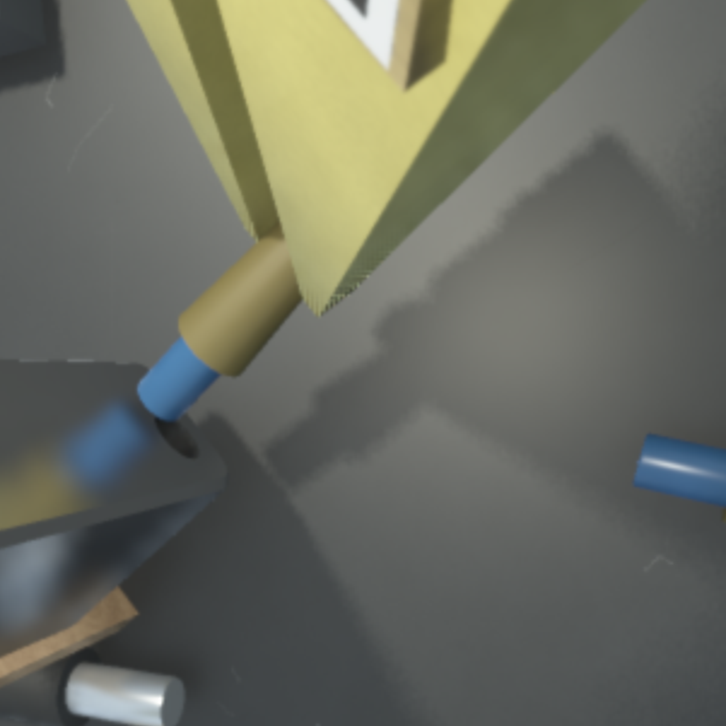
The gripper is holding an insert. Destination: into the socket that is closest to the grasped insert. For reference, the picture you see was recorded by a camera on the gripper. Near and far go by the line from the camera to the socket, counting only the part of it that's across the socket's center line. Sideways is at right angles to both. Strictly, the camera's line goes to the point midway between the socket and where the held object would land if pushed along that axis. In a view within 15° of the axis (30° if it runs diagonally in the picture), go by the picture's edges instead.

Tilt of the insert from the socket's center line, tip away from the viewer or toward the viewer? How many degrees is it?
7.9° away
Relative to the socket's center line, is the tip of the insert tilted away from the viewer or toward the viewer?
Away
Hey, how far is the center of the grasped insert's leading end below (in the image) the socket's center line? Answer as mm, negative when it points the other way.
-5.5
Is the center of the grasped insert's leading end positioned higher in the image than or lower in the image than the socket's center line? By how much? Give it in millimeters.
5.5 mm higher
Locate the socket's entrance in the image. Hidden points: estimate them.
(177, 435)
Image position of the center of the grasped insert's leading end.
(158, 401)
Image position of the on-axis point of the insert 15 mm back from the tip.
(221, 333)
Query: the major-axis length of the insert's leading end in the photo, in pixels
53
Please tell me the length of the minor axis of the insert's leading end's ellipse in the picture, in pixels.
26
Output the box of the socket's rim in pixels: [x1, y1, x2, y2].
[156, 415, 196, 456]
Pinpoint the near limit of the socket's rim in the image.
(169, 443)
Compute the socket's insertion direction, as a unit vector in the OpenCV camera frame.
[-0.71, 0.60, 0.37]
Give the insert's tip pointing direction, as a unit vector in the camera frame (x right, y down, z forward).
[-0.66, 0.56, 0.50]
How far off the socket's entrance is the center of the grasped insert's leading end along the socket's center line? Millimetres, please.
2.0 mm
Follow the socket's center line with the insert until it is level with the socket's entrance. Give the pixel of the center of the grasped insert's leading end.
(149, 410)
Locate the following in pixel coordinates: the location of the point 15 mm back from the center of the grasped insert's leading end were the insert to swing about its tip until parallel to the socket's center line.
(228, 332)
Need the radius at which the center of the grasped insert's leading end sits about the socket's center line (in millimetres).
5.6
